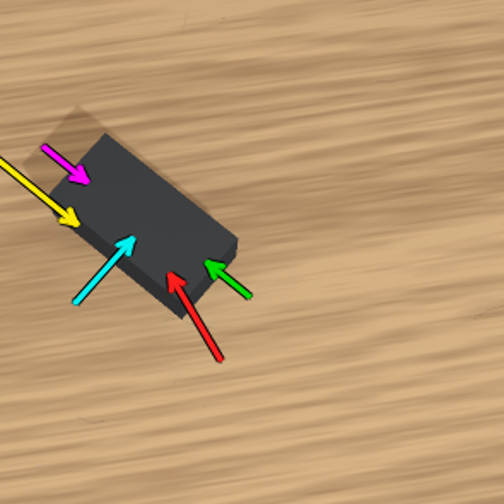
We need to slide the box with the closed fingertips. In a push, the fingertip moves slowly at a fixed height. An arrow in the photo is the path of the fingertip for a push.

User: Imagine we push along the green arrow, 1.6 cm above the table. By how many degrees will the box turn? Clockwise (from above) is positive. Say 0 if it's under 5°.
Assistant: 0
